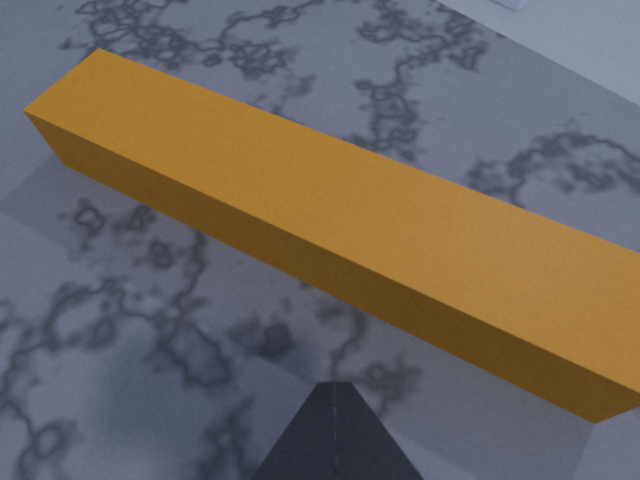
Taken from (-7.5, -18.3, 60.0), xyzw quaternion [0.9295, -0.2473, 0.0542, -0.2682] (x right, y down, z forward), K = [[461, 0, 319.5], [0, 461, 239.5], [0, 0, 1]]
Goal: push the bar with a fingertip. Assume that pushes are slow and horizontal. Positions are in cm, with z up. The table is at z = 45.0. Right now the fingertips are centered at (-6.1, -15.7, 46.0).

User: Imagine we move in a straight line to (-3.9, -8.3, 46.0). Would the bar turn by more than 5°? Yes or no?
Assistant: No
